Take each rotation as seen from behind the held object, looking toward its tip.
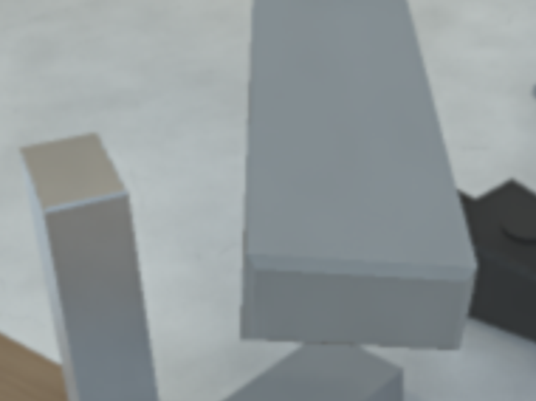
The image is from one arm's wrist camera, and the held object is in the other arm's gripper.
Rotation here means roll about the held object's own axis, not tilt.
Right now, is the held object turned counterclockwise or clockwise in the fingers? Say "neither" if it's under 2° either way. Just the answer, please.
counterclockwise
